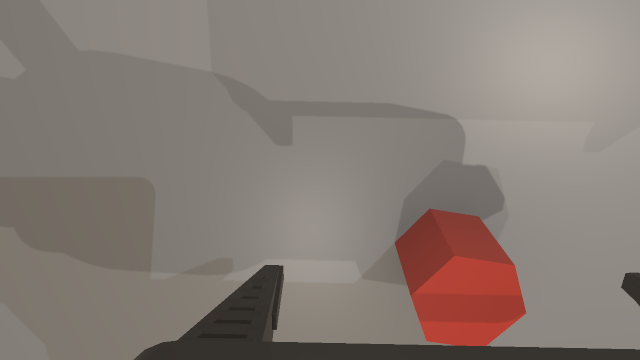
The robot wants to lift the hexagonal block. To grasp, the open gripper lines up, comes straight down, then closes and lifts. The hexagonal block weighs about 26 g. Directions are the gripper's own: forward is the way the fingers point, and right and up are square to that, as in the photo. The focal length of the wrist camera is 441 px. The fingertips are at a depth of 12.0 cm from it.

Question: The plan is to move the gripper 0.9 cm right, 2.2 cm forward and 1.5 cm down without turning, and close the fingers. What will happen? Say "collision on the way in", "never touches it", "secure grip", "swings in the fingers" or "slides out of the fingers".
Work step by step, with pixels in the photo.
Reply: Open fingertips: (317, 273) and (595, 279)
Their height above the table: 2.0 cm
Way in: clear.
The fingers overlap it by 1.2 cm from their tips.
Width at the pads: 3.4 cm
Once gripped, the pads press on it about 10° from head-on.
Weight: about 26 g
Center of mass: (454, 274), 0.3 cm horizontally from the middle of where it's gripped
The pads can hold that.
Answer: secure grip
